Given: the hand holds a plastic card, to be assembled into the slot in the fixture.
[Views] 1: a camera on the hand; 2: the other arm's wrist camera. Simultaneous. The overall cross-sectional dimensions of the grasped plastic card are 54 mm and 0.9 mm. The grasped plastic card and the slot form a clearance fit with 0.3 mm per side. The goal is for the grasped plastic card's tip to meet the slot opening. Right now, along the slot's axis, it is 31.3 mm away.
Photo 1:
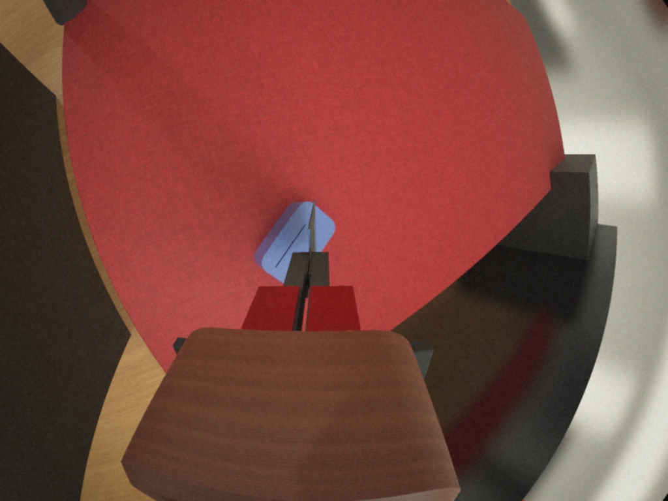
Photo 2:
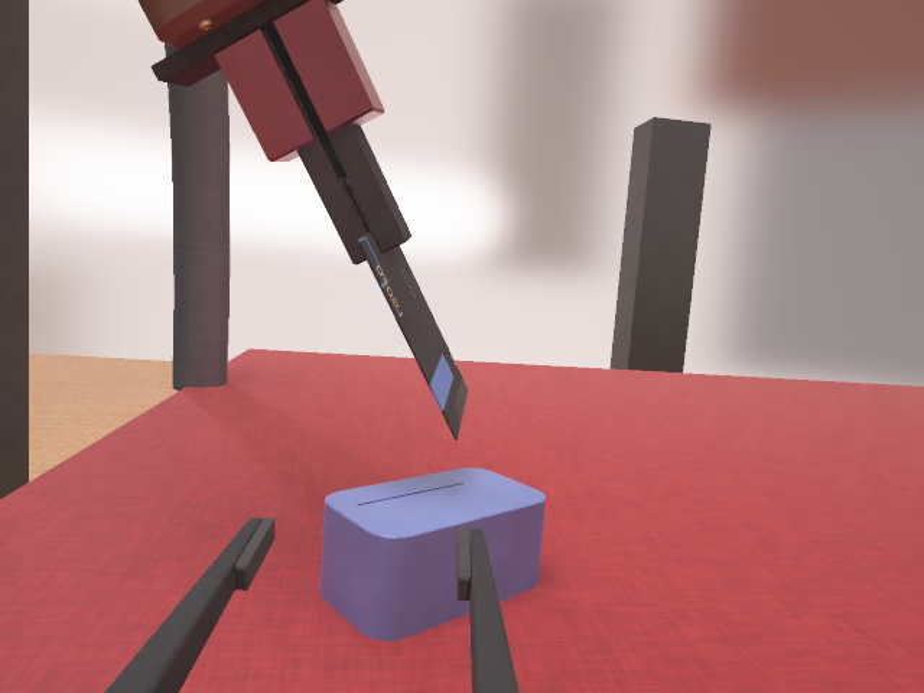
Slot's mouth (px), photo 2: (414, 493)
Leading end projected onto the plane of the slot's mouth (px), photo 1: (302, 225)
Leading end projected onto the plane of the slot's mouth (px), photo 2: (457, 482)
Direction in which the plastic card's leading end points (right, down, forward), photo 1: [-0.01, -0.38, 0.92]
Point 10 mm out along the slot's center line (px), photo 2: (416, 469)
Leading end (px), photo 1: (315, 227)
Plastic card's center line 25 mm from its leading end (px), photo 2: (438, 362)
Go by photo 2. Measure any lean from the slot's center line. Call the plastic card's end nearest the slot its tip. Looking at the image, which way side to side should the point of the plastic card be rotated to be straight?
Left
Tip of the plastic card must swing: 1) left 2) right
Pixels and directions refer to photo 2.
1
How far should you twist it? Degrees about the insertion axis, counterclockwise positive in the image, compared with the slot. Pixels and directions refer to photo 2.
-42.2
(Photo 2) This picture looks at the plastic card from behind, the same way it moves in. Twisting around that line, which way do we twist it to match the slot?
Clockwise.
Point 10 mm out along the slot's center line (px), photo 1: (293, 246)
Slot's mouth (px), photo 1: (290, 245)
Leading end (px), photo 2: (462, 413)
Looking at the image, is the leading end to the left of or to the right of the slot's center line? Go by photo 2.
Right
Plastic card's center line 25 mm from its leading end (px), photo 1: (314, 235)
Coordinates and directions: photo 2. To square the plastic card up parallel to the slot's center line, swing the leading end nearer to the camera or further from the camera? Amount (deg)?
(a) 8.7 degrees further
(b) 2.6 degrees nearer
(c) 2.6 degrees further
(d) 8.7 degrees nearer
d
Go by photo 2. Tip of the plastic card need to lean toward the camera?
Yes
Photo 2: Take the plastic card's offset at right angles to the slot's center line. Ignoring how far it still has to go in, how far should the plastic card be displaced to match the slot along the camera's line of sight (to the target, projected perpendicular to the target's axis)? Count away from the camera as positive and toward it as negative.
-17.2 mm
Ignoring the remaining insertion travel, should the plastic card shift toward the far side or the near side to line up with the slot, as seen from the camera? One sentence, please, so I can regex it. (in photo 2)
It should shift toward the near side.
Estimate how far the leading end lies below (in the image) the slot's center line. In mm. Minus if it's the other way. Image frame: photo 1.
-23.6
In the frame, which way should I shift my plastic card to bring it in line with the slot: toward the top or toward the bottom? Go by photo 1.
bottom
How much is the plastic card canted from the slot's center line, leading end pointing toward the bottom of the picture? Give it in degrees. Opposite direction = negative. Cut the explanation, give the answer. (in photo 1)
-20.0
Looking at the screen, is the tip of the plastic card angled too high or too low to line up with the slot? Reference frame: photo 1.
Too high
